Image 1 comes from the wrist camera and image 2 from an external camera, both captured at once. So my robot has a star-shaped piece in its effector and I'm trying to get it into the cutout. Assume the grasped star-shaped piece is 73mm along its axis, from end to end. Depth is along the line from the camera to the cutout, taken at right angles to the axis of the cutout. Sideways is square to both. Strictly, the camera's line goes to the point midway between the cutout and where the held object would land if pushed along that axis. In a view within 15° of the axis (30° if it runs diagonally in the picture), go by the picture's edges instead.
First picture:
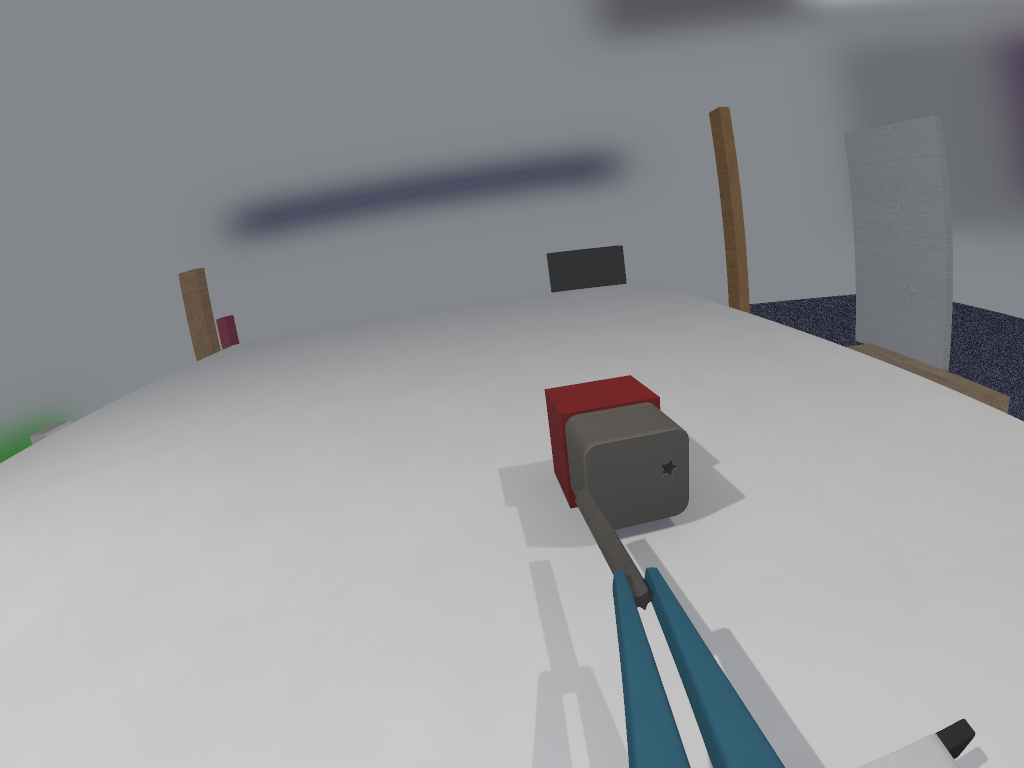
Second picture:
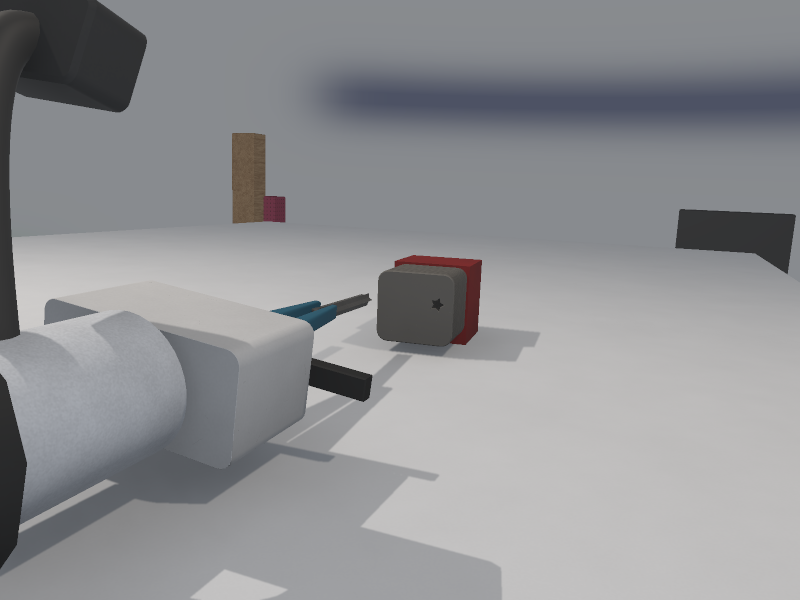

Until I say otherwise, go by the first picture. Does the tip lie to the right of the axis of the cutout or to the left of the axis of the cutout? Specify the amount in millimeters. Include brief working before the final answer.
Tip at (582, 494), cutout at (669, 468)
Gap along the axis ≈ 9.4 mm
Pushed straight in, it lands at (577, 484)
Its miss has a component of 83.7 px left
Scale that way ≈ 2.36 px/mm
Offset = 83.7 / 2.36 = 35.5 mm
So: left, 35.5 mm
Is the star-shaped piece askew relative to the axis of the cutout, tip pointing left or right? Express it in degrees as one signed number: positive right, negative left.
-1
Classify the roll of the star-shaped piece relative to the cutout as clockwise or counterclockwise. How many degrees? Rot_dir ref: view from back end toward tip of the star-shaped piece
clockwise, 7°
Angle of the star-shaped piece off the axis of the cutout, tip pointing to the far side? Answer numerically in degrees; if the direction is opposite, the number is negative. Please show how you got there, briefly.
Tip at (582, 494)
50 mm back along its center line: (619, 559)
If it were straight, that would be at (618, 565)
The difference has a component of 4.5 px to the near side
At about 2.41 px/mm, that's 4.5 / 2.41 = 1.9 mm
Its back end leans asin(1.9 / 50) = 2° that way, so its tip points to the far side
So: 2
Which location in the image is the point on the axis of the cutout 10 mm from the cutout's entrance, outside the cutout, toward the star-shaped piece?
(678, 478)
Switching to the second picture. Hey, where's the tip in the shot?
(366, 298)
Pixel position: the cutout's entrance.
(437, 304)
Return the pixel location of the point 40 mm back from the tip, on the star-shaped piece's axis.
(341, 306)
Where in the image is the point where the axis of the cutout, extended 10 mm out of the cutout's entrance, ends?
(432, 307)
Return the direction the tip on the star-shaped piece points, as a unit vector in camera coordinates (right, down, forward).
[0.29, -0.11, 0.95]
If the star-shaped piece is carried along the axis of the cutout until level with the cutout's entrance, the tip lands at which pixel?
(371, 296)
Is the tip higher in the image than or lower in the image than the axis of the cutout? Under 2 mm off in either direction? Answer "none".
higher
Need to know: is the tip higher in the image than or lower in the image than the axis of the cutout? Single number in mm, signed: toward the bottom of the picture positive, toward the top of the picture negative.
-23.2
